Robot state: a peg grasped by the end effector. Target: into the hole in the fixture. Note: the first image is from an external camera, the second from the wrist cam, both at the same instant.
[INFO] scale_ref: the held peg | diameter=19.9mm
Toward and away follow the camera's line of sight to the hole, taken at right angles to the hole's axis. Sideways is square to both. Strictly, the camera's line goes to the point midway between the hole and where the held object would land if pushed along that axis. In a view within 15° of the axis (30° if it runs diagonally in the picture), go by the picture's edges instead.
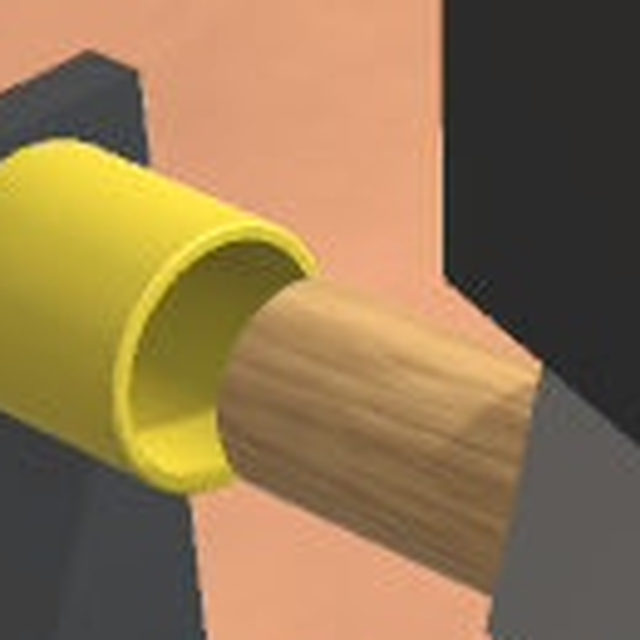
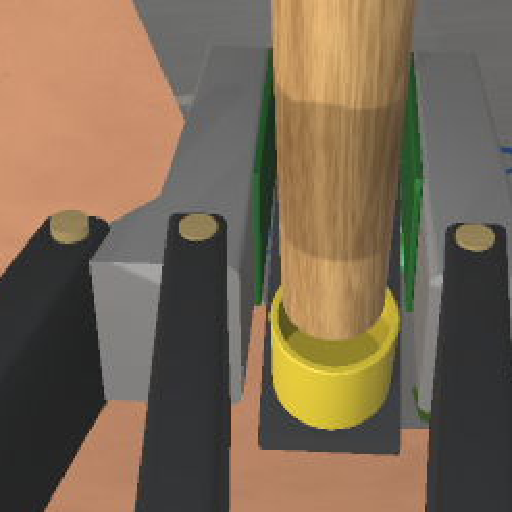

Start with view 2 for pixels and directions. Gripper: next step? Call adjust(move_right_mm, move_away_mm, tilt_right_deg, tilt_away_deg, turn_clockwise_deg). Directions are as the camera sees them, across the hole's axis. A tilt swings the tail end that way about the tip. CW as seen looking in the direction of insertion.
adjust(0.4, 0.8, 0, 0, 0)

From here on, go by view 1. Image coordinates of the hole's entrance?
[223, 359]

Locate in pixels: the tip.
[299, 383]

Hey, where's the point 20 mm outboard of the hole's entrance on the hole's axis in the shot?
[375, 429]

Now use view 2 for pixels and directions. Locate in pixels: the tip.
[333, 294]

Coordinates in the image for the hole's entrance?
[334, 315]

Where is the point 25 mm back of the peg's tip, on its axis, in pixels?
[336, 223]

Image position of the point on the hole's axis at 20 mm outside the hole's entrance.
[337, 263]

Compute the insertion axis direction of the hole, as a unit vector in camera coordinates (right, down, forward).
[0.01, 0.58, 0.82]

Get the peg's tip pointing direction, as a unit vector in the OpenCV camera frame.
[0.02, 0.58, 0.82]

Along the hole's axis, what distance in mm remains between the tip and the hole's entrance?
9.9 mm

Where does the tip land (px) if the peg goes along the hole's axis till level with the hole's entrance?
[332, 318]

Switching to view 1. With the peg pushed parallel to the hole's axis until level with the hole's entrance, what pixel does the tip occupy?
[226, 349]
